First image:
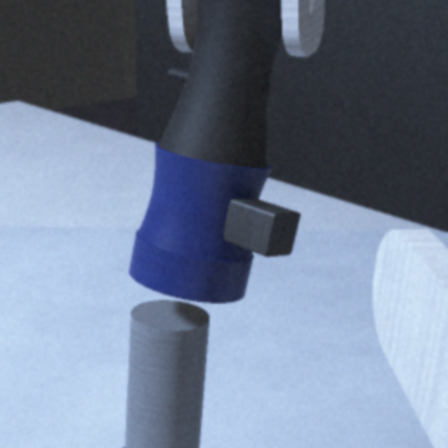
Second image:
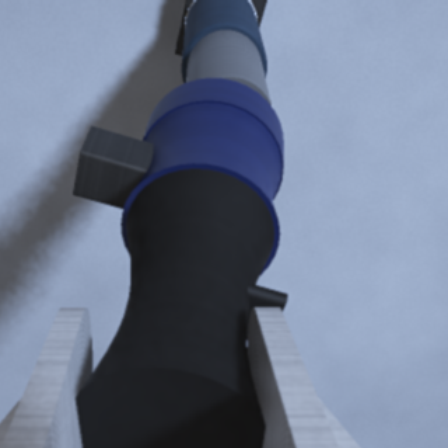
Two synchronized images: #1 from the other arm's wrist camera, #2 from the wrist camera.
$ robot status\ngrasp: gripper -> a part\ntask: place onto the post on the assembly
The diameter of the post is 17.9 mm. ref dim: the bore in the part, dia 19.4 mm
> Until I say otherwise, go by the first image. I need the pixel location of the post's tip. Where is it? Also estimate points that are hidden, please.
[170, 314]
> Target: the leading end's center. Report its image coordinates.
[186, 283]
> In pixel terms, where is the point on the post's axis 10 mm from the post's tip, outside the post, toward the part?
[172, 272]
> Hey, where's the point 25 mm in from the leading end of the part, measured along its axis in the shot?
[209, 173]
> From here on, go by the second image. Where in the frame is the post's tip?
[228, 123]
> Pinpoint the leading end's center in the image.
[213, 144]
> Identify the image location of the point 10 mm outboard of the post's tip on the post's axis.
[229, 142]
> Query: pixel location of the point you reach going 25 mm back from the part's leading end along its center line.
[201, 220]
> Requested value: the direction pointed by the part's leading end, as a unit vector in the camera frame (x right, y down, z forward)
[0.13, -0.68, 0.72]
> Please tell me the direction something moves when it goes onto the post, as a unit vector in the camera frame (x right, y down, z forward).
[0.04, -0.59, 0.81]
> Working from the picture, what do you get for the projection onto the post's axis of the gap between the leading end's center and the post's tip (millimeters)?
7.8
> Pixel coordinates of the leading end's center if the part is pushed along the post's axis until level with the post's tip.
[213, 129]
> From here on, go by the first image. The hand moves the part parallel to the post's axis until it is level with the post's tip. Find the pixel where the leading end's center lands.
[184, 315]
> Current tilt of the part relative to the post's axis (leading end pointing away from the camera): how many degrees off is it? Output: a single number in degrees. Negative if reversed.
-4
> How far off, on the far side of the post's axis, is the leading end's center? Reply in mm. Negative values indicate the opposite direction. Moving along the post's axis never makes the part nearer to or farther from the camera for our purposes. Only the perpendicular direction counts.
-0.2
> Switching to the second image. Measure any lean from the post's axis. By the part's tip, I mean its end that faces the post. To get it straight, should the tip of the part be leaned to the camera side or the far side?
Lean it 7° to the far side.
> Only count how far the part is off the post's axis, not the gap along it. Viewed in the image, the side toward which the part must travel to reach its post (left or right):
Right
